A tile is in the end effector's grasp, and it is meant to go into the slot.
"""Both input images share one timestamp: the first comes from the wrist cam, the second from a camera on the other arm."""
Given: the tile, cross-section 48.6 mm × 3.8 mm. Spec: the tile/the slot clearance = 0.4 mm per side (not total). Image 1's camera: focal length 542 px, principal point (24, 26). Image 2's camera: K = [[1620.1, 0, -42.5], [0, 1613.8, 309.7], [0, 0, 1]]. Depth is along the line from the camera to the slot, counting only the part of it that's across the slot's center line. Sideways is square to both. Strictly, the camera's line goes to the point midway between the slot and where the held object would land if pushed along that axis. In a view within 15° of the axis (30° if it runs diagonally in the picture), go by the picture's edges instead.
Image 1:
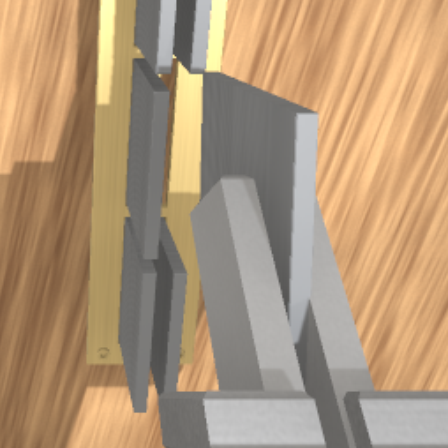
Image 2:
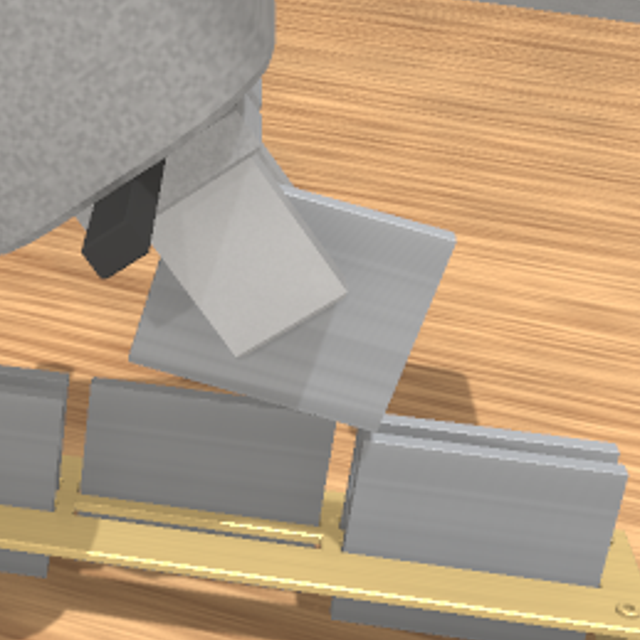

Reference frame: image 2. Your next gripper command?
Swing the tile's back end 10 degrees to the left, pivoting on its leading end. Shift the tile 0.007 m to the left and 0.002 m further from the camera. Then push it straight in.
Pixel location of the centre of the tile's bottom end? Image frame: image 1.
(207, 169)
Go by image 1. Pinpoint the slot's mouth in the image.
(164, 135)
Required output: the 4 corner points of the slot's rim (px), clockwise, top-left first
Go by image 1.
(162, 58), (178, 58), (166, 207), (152, 207)
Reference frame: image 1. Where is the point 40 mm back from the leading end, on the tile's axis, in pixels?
(296, 250)
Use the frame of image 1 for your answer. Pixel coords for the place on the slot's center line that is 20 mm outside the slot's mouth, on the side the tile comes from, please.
(183, 169)
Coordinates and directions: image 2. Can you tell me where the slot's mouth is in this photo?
(196, 525)
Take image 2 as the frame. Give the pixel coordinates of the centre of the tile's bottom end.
(251, 392)
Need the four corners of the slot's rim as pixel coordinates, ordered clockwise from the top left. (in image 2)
(75, 502), (321, 536), (321, 548), (73, 514)
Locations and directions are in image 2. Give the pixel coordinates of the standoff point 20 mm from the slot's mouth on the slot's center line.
(208, 438)
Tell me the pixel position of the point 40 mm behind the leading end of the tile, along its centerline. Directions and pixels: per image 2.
(319, 208)
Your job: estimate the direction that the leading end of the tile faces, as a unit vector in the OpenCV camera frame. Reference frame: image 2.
[-0.22, 0.85, 0.48]
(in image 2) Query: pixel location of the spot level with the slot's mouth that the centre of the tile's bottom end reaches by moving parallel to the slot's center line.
(230, 535)
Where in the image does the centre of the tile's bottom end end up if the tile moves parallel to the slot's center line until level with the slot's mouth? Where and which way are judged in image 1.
(172, 115)
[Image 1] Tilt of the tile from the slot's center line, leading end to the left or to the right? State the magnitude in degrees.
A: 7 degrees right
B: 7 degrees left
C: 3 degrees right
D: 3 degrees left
B
